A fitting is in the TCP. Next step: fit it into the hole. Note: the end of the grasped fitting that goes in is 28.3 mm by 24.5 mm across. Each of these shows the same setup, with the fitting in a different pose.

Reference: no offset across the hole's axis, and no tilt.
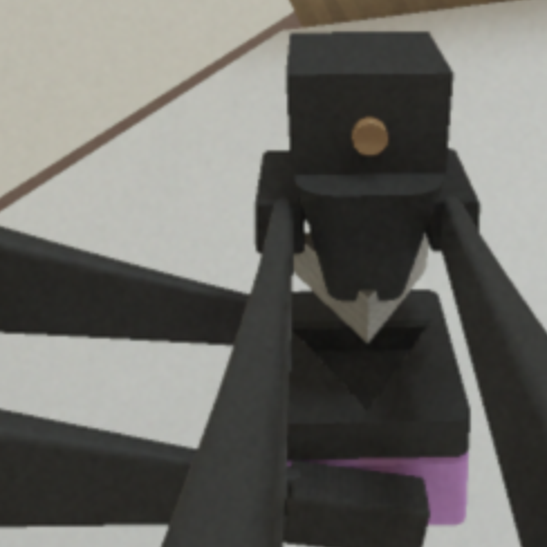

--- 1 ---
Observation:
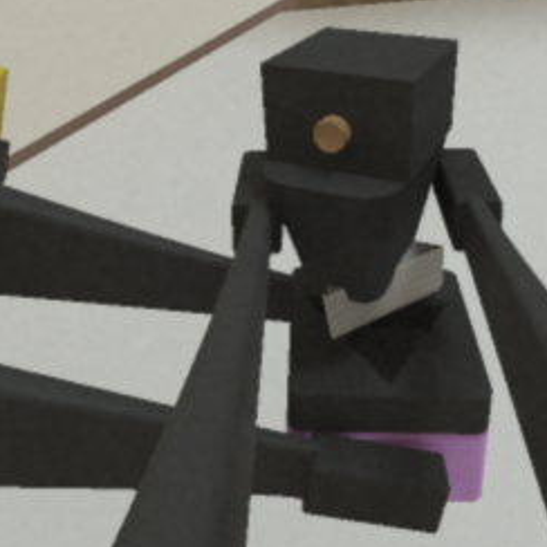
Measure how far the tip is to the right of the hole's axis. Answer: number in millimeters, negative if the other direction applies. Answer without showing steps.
-4.1

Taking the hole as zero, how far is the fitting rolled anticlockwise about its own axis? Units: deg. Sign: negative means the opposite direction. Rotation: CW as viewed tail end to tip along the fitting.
-24

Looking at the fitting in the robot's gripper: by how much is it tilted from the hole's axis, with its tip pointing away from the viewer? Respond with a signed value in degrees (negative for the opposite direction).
-1

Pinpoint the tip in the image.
[362, 294]

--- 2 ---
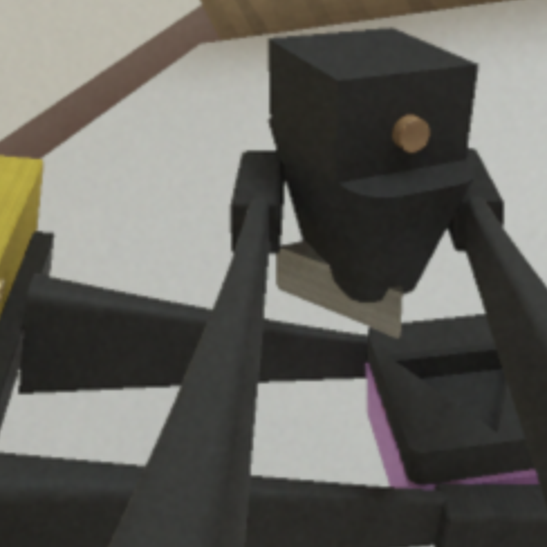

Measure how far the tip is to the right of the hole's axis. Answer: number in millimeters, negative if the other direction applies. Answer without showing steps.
-23.4

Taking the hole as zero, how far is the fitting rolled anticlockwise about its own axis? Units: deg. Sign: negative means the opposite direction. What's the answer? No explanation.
17

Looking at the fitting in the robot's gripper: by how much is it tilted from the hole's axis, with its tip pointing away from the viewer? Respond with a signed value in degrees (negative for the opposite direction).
-1

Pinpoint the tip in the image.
[356, 294]

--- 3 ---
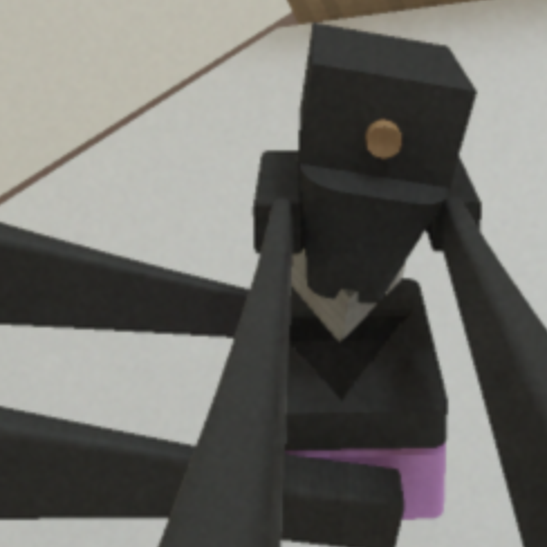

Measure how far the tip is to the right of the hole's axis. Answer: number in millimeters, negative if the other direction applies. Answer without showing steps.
-0.3

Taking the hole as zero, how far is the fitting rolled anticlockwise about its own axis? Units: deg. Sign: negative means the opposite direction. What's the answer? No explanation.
0

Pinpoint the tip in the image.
[337, 293]

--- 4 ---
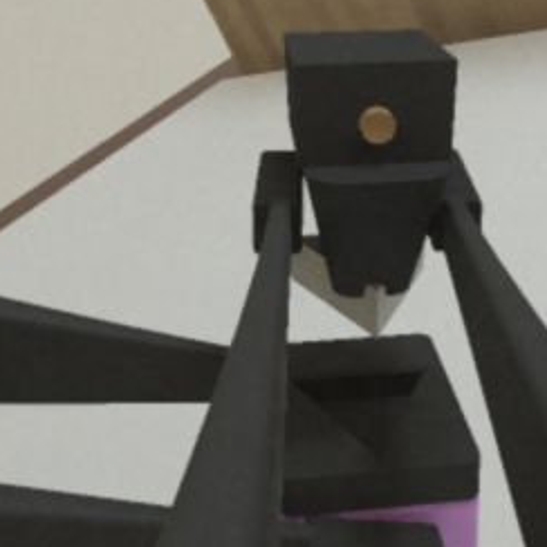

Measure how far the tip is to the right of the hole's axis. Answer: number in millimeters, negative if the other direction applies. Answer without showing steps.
0.0

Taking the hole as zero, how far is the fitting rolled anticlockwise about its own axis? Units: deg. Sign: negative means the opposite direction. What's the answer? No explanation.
0

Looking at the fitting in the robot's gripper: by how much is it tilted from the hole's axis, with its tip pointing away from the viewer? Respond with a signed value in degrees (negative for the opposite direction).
0

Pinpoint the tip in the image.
[363, 295]

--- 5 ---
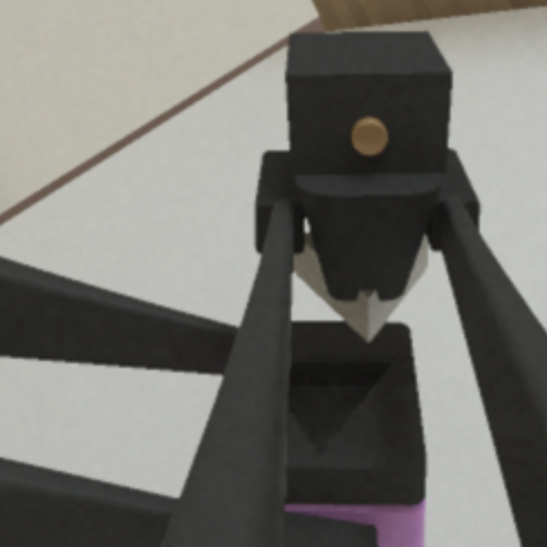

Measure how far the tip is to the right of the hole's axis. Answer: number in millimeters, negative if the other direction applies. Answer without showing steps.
7.9

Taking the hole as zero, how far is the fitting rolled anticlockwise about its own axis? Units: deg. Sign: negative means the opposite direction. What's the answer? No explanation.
3

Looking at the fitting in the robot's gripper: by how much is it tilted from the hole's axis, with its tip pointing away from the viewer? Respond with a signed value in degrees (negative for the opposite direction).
0

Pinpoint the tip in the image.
[363, 294]

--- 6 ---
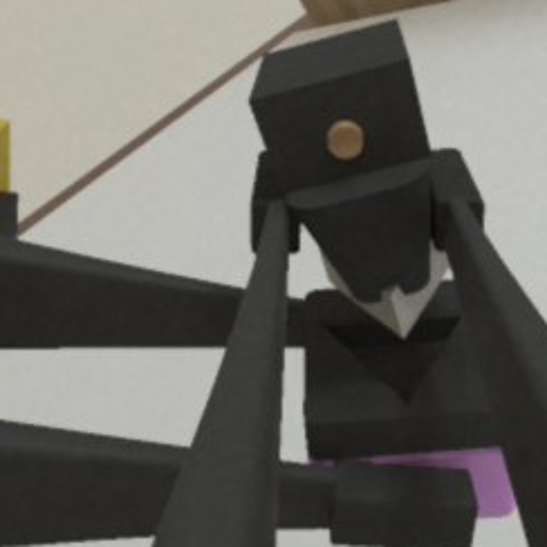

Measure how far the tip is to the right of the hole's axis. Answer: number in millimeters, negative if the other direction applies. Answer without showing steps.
0.7

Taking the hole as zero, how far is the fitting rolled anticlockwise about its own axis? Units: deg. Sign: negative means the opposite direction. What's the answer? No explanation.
-2

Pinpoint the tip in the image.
[397, 291]

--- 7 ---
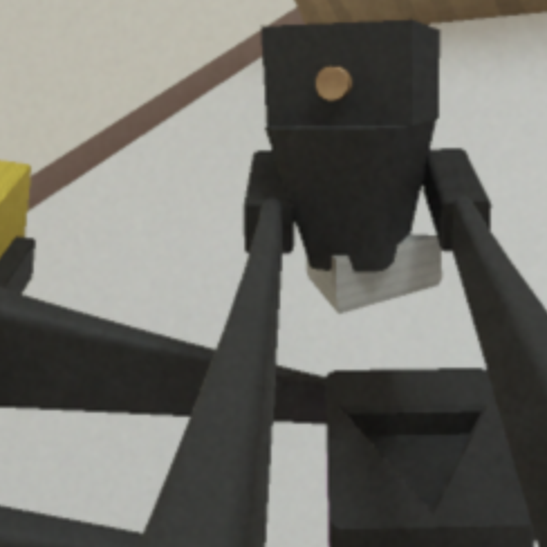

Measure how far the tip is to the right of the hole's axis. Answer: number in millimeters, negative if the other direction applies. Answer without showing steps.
-11.8

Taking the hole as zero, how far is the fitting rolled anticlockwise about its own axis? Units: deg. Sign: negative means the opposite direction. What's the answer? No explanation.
-18

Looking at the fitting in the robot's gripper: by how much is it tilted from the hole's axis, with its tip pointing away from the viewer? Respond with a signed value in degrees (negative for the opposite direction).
-18

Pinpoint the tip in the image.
[361, 291]
